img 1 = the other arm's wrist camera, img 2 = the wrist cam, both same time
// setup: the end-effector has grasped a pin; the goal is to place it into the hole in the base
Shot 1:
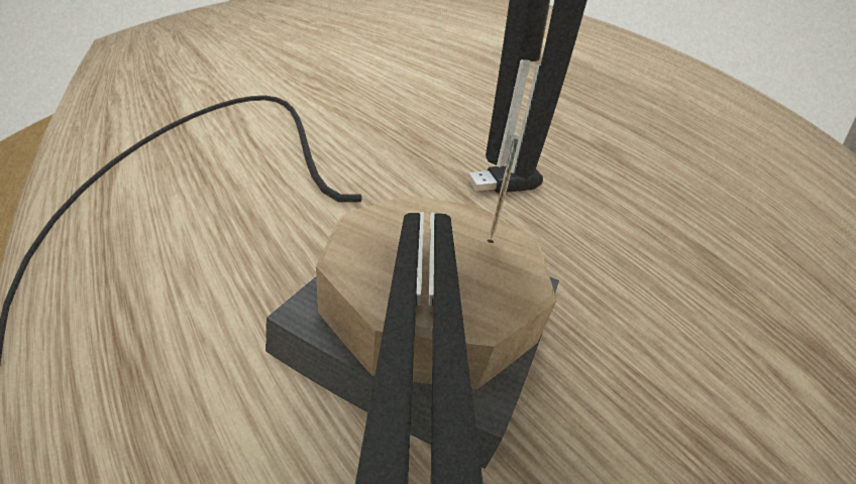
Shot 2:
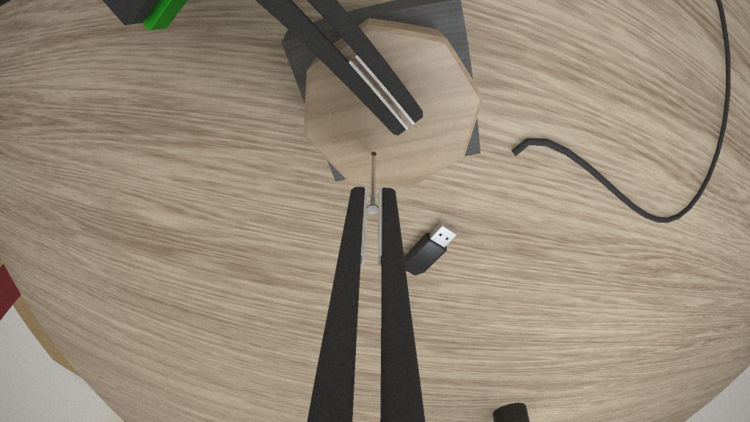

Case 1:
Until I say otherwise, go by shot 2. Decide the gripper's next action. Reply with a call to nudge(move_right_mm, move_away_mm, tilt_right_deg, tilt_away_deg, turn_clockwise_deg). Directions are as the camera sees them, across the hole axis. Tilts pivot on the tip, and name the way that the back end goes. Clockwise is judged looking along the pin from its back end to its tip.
nudge(0.0, 0.2, 0, 0, 0)
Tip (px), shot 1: (491, 238)
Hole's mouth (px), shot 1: (490, 241)
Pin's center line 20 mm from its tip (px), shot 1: (503, 188)
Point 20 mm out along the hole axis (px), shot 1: (503, 192)
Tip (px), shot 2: (373, 155)
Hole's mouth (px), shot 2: (373, 153)
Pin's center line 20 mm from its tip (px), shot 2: (373, 180)
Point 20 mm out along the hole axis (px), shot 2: (373, 178)
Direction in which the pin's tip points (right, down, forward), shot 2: [0.01, -0.66, 0.75]
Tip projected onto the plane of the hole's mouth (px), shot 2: (373, 153)
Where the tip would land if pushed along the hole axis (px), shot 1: (490, 241)
